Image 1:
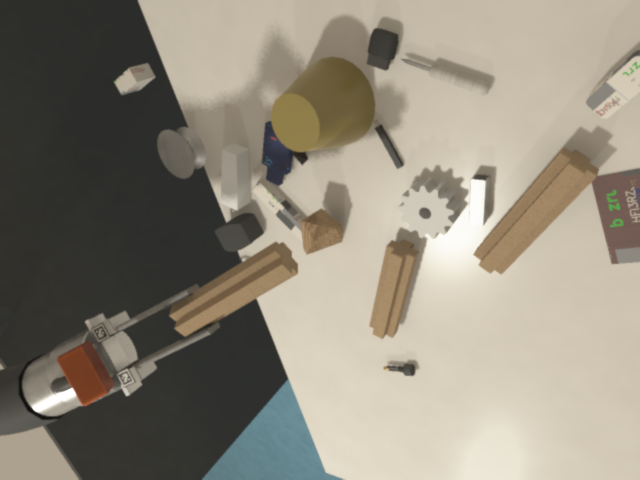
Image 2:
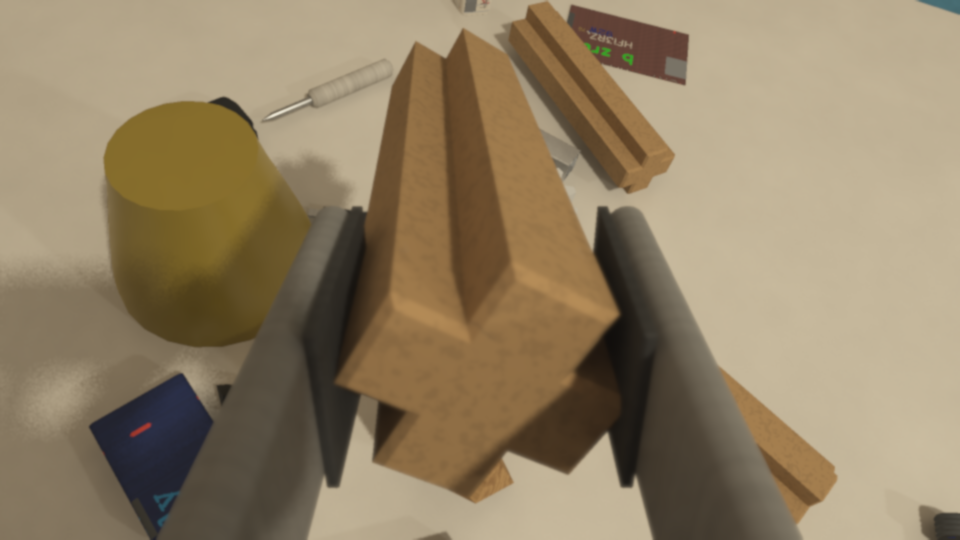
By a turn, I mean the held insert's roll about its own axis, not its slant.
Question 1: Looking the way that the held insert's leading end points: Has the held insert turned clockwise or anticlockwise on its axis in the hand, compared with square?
Clockwise
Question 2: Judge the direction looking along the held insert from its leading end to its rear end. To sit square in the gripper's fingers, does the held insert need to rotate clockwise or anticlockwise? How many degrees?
Clockwise, 31°
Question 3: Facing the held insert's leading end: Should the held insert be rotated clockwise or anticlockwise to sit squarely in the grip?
Clockwise
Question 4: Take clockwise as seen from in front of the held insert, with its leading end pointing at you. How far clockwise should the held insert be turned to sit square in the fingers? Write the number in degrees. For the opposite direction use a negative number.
31
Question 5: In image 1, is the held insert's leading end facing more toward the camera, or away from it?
Toward
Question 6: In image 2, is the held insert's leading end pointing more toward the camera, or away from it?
Away
